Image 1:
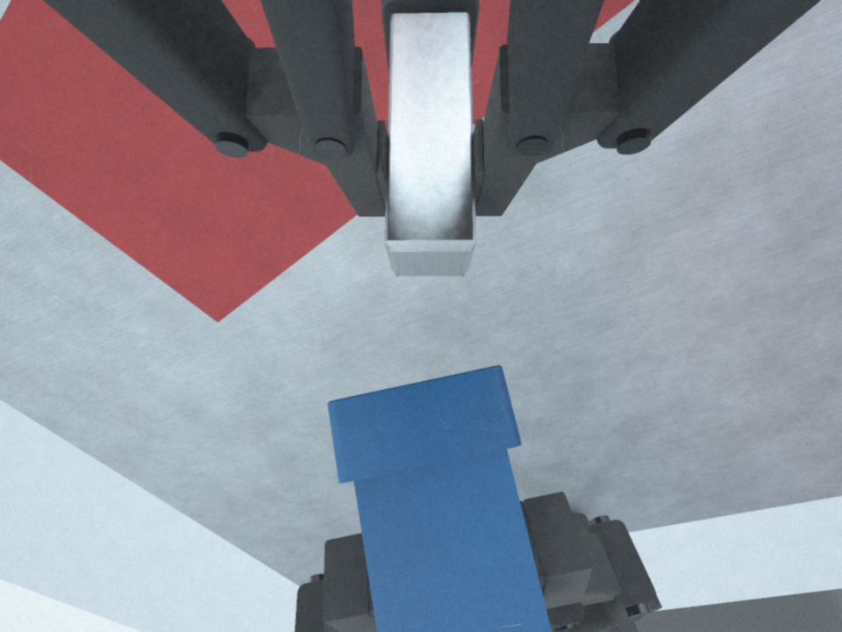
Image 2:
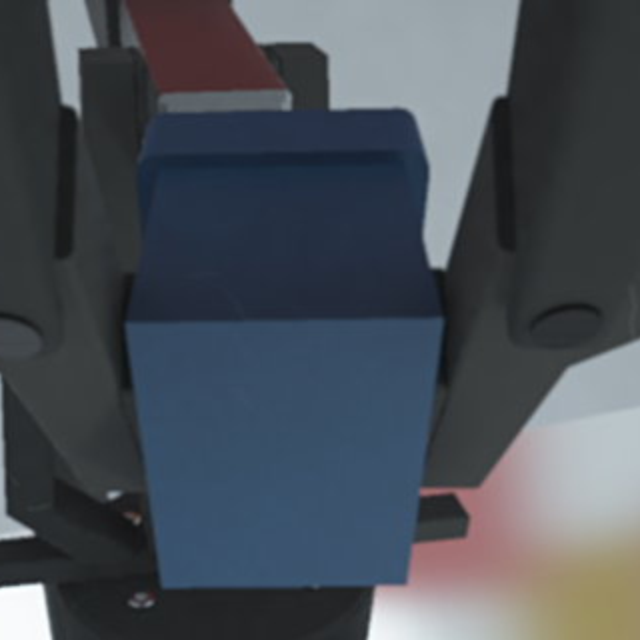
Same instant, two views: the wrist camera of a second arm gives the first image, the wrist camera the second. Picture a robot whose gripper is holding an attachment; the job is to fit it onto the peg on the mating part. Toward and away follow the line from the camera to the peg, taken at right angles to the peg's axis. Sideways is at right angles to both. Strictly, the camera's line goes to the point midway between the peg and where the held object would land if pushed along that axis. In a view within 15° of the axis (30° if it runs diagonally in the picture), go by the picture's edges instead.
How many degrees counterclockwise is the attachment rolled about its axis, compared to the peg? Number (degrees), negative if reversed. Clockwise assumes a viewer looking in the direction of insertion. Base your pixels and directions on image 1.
+3
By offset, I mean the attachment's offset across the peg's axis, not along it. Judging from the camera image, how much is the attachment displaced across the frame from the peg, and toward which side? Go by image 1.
2.1 mm toward the left
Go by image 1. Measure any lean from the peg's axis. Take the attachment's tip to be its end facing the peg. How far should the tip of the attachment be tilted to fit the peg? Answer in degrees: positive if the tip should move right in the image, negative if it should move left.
+12°
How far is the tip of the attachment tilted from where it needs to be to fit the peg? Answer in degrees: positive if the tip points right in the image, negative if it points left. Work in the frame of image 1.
-12°
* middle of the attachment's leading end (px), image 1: [419, 387]
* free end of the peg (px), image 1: [430, 264]
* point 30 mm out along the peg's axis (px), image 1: [430, 415]
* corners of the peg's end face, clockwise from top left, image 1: [390, 250], [470, 250], [463, 276], [396, 276]
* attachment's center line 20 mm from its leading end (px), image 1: [441, 498]
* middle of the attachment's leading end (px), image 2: [281, 252]
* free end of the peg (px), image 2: [227, 171]
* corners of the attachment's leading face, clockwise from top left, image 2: [144, 111], [420, 105], [394, 366], [170, 369]
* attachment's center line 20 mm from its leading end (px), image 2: [282, 337]
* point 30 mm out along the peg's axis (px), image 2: [273, 271]
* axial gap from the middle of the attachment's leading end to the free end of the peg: 24.8 mm
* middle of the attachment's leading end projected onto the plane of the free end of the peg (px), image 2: [243, 172]
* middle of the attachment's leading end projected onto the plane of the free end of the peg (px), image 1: [420, 264]
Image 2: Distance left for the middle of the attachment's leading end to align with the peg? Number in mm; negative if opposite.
+1.8
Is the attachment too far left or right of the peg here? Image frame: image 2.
right
